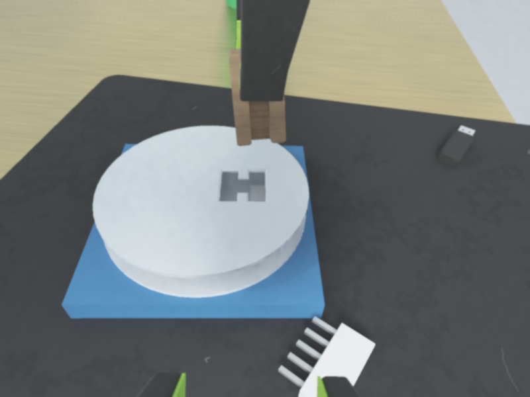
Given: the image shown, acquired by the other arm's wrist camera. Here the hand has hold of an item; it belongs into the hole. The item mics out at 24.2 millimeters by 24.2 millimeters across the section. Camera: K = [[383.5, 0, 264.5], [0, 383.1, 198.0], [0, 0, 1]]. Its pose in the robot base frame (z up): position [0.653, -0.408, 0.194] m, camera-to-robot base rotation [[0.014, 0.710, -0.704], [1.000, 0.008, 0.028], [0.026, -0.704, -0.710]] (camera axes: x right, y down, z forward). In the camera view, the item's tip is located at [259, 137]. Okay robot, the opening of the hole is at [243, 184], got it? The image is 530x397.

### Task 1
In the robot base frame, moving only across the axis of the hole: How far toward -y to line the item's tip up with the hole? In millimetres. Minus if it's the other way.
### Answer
+9
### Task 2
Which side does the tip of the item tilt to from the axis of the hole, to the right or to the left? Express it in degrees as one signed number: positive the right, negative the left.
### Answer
+4
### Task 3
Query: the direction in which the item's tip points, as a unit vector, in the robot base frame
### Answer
[0.30, 0.08, -0.95]
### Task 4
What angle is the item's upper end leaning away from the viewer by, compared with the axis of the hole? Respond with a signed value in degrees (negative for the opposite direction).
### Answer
+18
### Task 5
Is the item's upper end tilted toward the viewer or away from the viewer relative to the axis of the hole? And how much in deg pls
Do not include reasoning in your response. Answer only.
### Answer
18° away
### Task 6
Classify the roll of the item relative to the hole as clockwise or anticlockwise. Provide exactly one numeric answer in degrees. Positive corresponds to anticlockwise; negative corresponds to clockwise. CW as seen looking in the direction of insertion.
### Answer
+5
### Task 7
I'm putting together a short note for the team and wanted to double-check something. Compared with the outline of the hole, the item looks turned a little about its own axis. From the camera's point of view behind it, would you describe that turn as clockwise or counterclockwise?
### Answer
Counterclockwise
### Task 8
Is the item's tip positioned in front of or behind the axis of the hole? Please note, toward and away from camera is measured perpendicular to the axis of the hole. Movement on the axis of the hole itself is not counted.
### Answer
In front
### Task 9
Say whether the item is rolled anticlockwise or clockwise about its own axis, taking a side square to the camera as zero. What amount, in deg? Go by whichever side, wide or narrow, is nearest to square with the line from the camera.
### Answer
3° anticlockwise
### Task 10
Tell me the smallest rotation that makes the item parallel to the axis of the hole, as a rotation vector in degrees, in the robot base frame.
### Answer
[-4, 18, 0]
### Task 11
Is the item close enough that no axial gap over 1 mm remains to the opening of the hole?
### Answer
No
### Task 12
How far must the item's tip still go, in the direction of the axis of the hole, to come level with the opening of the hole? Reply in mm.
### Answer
41 mm
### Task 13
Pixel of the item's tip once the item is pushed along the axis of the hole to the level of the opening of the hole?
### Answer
[258, 193]
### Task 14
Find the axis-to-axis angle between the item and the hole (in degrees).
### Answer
18
